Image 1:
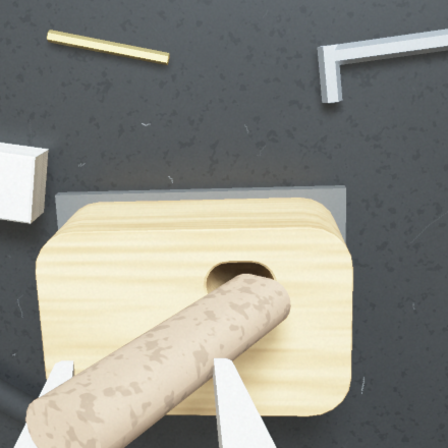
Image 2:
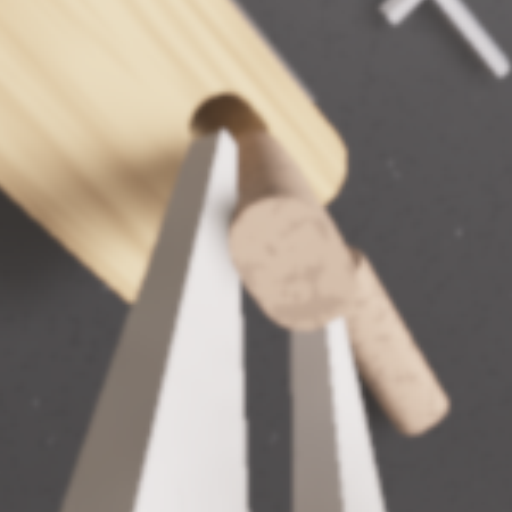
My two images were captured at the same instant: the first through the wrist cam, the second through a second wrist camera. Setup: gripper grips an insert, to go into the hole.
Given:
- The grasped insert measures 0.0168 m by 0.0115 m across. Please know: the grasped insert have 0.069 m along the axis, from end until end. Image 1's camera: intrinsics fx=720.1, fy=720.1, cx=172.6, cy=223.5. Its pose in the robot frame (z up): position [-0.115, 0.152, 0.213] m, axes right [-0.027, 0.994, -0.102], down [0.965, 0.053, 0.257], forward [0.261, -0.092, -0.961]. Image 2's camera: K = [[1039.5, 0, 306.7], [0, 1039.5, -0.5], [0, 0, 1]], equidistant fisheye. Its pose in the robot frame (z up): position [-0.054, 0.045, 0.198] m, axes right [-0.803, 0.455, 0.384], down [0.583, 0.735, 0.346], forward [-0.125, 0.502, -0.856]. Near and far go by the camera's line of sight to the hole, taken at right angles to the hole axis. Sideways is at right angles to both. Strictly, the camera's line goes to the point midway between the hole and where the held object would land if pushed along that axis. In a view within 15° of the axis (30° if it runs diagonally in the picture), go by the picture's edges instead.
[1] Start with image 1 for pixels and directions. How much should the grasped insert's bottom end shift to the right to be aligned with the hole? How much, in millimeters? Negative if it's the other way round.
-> -4.7
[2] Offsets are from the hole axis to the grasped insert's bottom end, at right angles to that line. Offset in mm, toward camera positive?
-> 0.7 mm
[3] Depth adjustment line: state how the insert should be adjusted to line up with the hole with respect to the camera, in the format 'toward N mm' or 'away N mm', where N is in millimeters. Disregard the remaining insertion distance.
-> away 0.7 mm
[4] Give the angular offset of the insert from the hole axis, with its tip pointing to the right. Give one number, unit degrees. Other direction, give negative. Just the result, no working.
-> 28
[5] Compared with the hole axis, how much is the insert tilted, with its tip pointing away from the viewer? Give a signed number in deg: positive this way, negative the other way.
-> -1
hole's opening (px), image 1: x=240, y=286
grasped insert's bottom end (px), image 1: x=259, y=298
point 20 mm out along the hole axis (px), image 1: x=239, y=315
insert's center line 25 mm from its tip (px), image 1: x=204, y=336
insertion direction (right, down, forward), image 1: [0.10, -0.26, 0.96]
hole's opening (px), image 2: x=229, y=133
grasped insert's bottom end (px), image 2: x=265, y=174
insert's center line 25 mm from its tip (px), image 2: x=272, y=198
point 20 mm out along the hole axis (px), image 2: x=267, y=186
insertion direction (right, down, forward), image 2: [-0.38, -0.35, 0.86]
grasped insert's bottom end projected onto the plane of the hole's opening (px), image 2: x=245, y=146
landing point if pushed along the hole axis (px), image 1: x=258, y=283
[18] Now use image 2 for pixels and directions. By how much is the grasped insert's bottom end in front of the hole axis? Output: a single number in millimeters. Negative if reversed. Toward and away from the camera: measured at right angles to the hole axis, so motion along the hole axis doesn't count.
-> -4.6
